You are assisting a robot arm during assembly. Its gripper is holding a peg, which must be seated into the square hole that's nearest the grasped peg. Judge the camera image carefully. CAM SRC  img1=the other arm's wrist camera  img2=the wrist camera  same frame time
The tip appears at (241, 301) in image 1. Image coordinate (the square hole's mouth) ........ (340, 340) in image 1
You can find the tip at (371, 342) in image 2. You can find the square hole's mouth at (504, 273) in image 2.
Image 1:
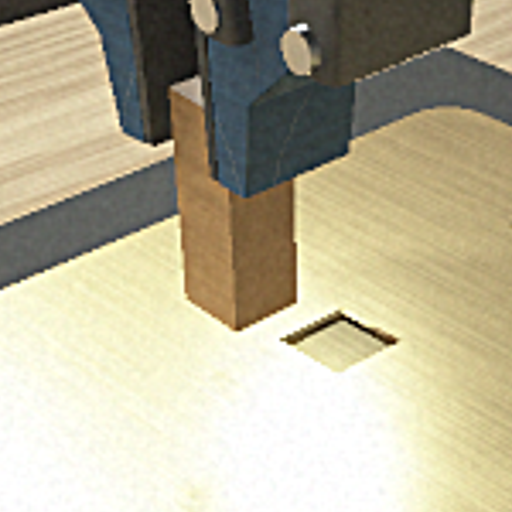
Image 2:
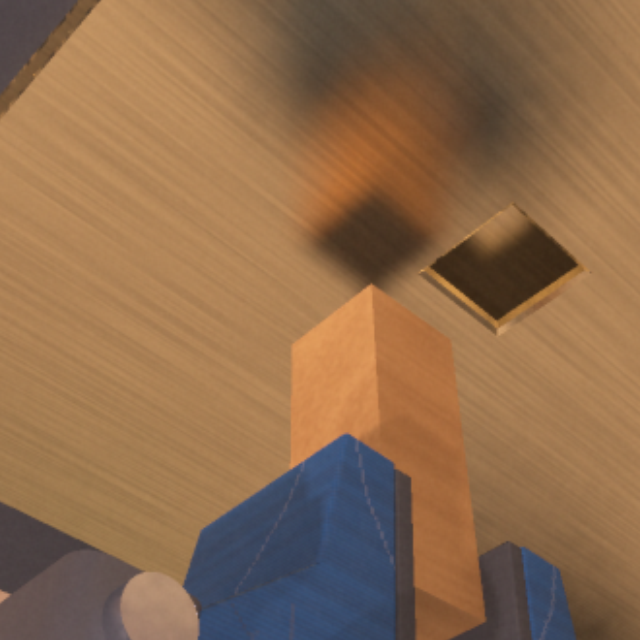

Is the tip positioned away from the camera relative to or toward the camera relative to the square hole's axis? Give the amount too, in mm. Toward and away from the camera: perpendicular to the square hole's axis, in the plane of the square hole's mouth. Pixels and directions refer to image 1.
Toward, 1 mm
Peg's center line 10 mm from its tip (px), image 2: (376, 422)
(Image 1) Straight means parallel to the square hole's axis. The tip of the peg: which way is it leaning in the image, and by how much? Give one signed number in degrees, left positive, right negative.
2°
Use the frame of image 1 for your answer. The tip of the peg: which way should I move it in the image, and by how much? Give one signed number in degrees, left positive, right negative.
-2°
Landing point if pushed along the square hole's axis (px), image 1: (245, 348)
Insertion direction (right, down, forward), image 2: [0.00, -0.72, 0.69]
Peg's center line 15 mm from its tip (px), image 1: (236, 202)
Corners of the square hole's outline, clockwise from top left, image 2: (424, 273), (512, 207), (585, 273), (498, 331)
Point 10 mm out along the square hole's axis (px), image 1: (337, 277)
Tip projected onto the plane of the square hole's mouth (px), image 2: (371, 290)
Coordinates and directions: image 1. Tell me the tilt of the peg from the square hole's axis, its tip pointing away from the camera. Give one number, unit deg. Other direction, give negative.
2
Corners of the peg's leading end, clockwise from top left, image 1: (185, 298), (246, 270), (297, 303), (236, 333)
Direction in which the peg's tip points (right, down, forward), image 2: [-0.04, -0.75, 0.66]
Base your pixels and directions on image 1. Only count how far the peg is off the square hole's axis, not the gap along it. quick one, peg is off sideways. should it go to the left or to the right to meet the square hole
to the right
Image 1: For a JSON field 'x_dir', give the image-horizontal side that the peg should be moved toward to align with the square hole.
right
